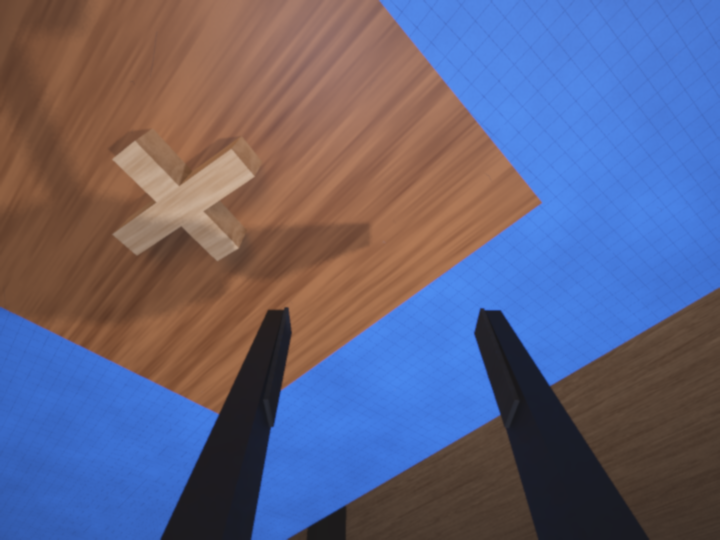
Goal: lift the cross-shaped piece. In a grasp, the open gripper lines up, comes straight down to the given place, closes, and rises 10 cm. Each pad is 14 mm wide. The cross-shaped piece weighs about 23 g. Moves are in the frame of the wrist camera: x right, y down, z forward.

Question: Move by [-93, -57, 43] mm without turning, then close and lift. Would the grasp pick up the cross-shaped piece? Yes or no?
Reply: Yes

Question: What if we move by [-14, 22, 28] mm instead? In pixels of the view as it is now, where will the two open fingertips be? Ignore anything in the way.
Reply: [270, 360] and [427, 360]

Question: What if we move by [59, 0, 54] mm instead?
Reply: [420, 307] and [558, 307]

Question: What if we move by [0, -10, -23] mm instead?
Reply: [278, 298] and [496, 299]

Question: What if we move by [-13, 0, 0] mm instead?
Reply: [258, 320] and [444, 320]

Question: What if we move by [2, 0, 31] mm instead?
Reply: [305, 311] and [460, 312]

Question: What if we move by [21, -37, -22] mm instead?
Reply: [340, 215] and [557, 216]

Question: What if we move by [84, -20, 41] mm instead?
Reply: [476, 268] and [623, 268]

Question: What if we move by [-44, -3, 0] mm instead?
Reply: [176, 311] and [362, 312]
